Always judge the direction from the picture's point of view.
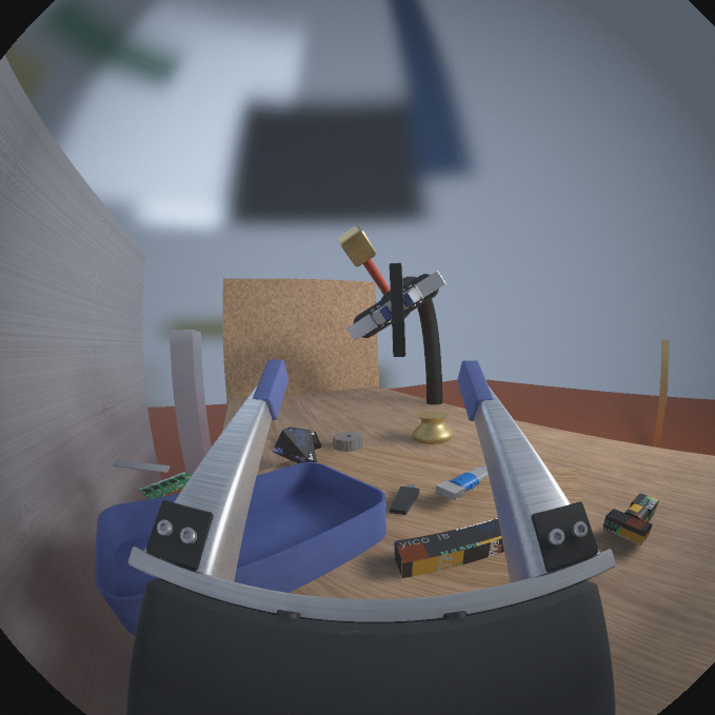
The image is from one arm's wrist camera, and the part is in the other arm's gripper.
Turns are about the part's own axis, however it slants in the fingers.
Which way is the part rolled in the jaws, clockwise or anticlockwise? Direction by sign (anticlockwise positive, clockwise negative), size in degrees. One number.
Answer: -30
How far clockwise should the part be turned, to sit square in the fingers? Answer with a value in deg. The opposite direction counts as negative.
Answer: -30
